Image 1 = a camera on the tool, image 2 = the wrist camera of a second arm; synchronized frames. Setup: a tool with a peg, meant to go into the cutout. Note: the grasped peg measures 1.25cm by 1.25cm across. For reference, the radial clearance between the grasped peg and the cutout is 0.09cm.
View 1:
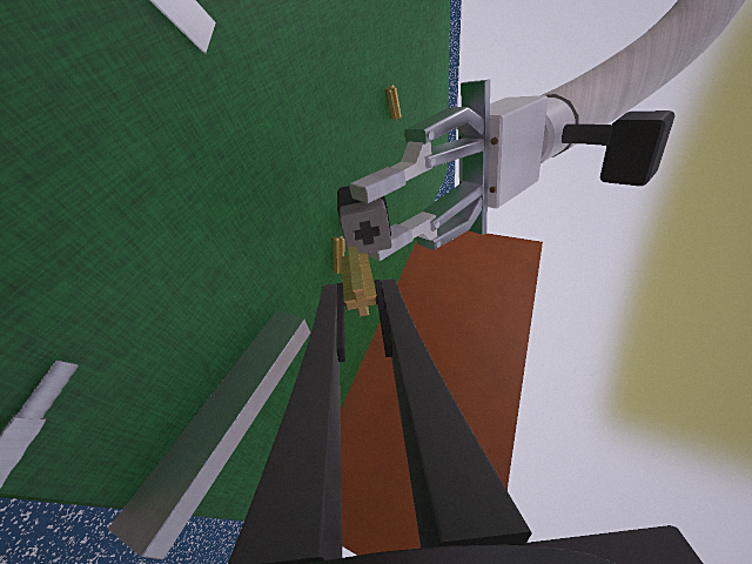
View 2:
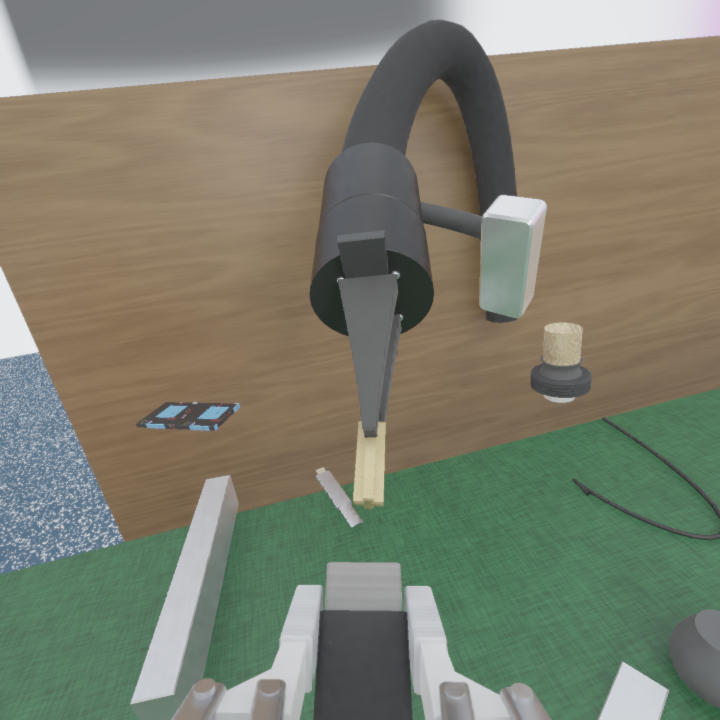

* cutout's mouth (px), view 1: (366, 233)
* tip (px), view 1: (354, 257)
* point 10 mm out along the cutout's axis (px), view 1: (368, 241)
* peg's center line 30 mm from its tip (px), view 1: (359, 292)
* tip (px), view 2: (368, 504)
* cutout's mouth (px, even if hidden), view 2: (363, 570)
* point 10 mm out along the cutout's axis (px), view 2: (364, 540)
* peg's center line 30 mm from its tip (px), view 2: (371, 438)
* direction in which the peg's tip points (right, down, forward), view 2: [-0.06, 0.81, -0.58]
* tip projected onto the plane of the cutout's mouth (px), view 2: (368, 574)
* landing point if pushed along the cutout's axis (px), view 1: (352, 233)
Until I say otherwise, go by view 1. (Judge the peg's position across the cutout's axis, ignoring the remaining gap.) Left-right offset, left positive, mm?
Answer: 7 mm
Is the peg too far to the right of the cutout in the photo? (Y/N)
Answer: N
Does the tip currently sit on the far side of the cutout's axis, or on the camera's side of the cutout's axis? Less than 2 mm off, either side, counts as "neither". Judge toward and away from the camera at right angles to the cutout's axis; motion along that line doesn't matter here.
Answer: neither
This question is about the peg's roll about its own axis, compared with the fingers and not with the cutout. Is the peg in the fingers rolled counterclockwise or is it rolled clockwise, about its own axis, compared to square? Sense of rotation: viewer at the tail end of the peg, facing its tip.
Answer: counterclockwise
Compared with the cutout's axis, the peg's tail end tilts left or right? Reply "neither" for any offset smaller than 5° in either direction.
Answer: neither
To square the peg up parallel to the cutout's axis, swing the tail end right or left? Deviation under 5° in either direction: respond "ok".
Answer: ok
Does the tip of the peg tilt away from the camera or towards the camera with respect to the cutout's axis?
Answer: away
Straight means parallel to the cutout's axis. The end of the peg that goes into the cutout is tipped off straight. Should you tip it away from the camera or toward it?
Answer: toward
